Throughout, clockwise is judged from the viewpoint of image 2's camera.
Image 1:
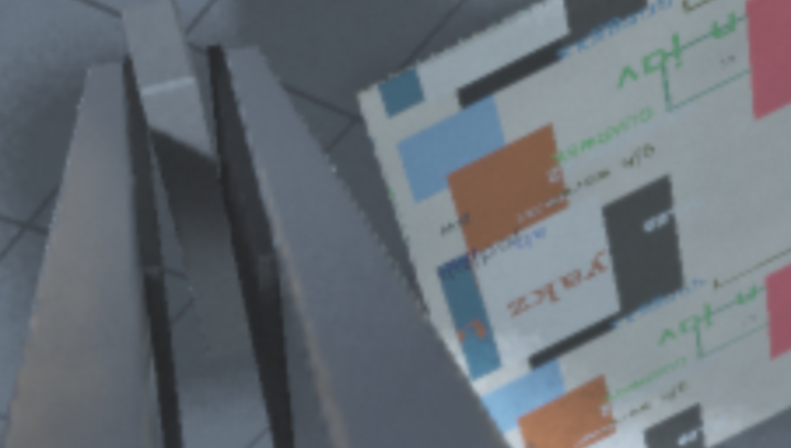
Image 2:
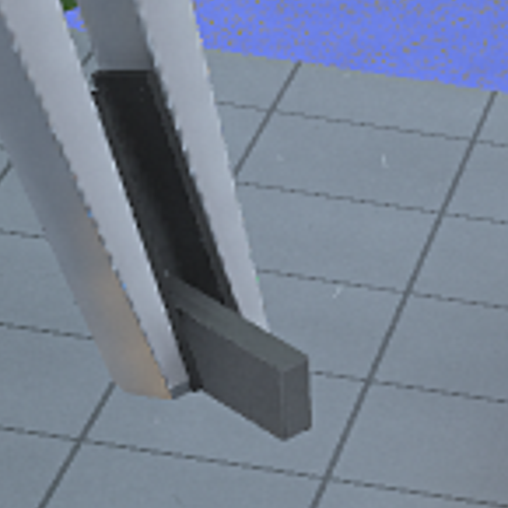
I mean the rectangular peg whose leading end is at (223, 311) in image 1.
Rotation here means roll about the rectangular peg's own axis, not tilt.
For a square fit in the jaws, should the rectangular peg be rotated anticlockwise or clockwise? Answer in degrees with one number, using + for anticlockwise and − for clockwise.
4.5
